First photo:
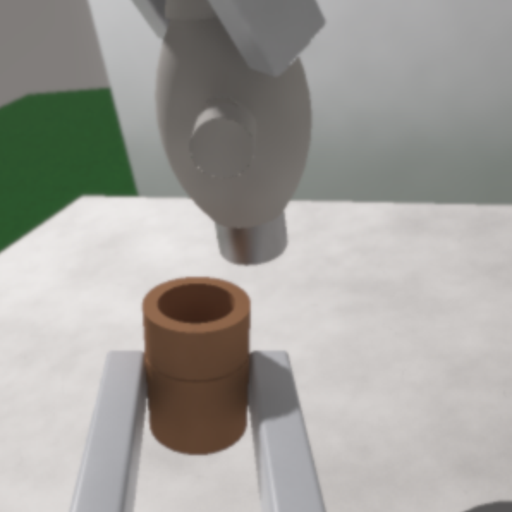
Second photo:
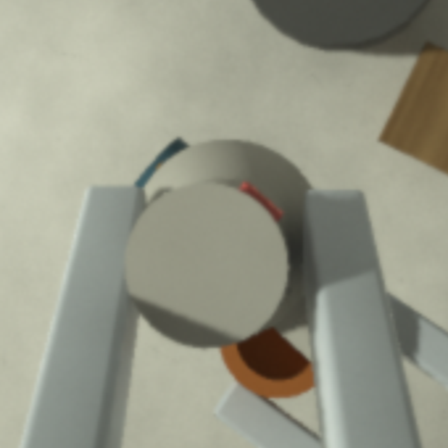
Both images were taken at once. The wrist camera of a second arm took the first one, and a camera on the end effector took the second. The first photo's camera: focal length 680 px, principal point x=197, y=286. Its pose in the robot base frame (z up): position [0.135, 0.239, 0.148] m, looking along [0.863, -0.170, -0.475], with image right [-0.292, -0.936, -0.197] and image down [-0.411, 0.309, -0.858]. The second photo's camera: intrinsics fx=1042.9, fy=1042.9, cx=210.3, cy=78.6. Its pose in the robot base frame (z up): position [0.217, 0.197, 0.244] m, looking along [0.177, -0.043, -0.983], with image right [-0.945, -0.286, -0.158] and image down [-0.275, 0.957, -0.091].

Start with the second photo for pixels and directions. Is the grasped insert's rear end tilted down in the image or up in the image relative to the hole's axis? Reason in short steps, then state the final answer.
Leading end at x=239, y=222
50 mm back along its center line: x=210, y=259
If it were straight, that would be at x=229, y=166
The difference has a component of 92.0 px down in the image
At about 10.67 px/mm, that's 92.0 / 10.67 = 8.6 mm
Its rear end leans asin(8.6 / 50) = 10° that way, so its leading end points up in the image
Final answer: down
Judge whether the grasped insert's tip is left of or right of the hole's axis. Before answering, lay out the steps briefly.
Leading end at x=239, y=222, hole at x=278, y=335
Gap along the axis ≈ 2.7 mm
Pushed straight in, it lands at x=239, y=224
Its miss has a component of 37.1 px left
Scale that way ≈ 7.07 px/mm
Offset = 37.1 / 7.07 = 5.2 mm
Final answer: left
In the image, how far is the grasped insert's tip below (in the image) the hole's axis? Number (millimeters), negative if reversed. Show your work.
Leading end at x=239, y=222, hole at x=278, y=335
Gap along the axis ≈ 2.7 mm
Pushed straight in, it lands at x=239, y=224
Its miss has a component of 111.7 px up in the image
Scale that way ≈ 7.19 px/mm
Offset = 111.7 / 7.19 = 15.5 mm
Final answer: -15.5
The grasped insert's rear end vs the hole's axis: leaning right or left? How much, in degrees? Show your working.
Leading end at x=239, y=222
50 mm back along its center line: x=210, y=259
If it were straight, that would be at x=229, y=166
The difference has a component of 20.0 px left
At about 10.65 px/mm, that's 20.0 / 10.65 = 1.9 mm
Its rear end leans asin(1.9 / 50) = 2° that way, so its leading end points right
Final answer: left, 2°
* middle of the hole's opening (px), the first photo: x=196, y=302
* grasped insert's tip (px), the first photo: x=253, y=247
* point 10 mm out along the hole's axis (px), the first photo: x=195, y=243
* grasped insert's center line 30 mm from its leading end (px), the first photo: x=227, y=71
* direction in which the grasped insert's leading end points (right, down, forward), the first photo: [0.17, 0.82, 0.54]
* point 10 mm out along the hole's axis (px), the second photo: x=279, y=335
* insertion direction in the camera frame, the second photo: [0.05, 0.24, 0.97]
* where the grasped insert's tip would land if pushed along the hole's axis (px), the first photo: x=253, y=262
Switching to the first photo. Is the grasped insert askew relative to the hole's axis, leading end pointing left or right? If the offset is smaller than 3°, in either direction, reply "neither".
right
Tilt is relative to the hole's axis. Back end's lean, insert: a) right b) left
b
